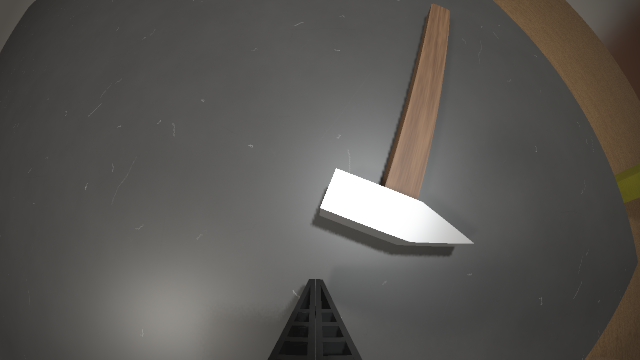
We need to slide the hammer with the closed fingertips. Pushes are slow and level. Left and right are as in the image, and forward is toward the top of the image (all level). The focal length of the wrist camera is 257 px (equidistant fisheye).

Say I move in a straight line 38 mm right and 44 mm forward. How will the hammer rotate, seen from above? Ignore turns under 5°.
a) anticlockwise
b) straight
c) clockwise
b
